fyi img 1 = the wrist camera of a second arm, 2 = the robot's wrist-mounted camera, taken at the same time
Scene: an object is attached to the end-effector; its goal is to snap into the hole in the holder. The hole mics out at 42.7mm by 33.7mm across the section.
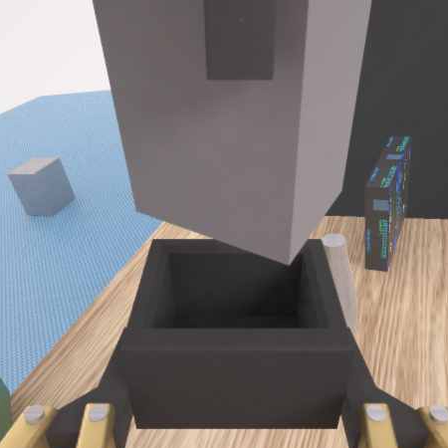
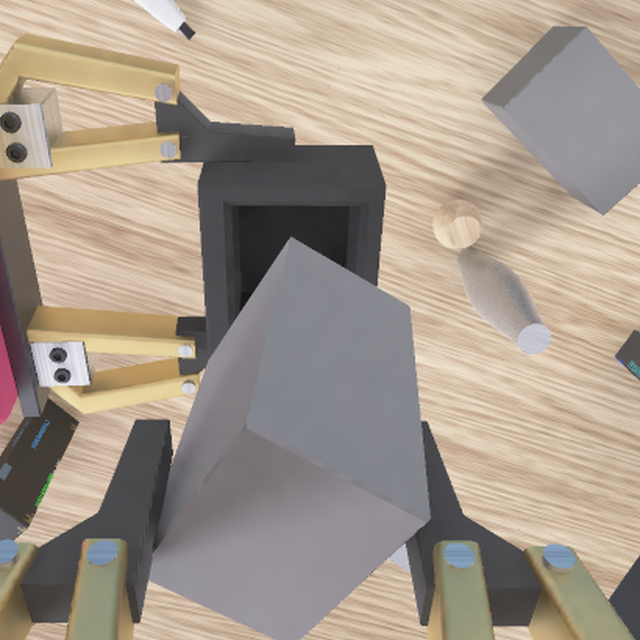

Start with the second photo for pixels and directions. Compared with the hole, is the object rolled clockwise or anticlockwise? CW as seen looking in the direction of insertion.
clockwise
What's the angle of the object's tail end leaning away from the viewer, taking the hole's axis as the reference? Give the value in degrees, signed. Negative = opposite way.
-2
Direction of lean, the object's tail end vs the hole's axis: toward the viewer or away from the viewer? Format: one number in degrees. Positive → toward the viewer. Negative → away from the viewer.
2
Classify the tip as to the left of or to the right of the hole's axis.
right
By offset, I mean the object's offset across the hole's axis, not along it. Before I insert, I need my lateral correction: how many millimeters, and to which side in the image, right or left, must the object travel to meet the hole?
2.1 mm, left
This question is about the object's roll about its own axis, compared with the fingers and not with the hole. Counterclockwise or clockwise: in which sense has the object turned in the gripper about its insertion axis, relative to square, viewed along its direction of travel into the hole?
Clockwise
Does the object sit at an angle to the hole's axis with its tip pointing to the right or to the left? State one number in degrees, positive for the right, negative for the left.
6
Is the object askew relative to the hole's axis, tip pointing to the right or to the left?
right
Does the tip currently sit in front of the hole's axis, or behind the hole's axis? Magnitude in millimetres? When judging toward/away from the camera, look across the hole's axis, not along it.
behind, 1.6 mm
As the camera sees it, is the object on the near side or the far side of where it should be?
the far side
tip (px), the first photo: (241, 202)
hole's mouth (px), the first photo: (235, 281)
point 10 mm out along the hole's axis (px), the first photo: (235, 252)
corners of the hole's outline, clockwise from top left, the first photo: (168, 248), (303, 248), (320, 323), (150, 323)
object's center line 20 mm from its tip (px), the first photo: (240, 129)
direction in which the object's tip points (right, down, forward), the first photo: [0.02, 0.76, 0.65]
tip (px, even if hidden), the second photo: (304, 333)
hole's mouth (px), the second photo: (294, 280)
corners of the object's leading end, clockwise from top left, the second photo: (291, 238), (406, 305), (316, 415), (211, 359)
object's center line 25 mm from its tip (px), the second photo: (295, 396)
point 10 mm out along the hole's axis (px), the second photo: (295, 299)
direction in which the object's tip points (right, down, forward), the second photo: [0.11, -0.50, 0.86]
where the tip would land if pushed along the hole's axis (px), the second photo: (302, 284)
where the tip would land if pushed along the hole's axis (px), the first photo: (240, 276)
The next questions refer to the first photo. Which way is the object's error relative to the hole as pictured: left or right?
Right
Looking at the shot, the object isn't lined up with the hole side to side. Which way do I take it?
Left
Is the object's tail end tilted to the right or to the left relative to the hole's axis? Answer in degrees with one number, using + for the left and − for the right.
1
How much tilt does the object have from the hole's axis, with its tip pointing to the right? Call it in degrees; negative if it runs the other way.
1
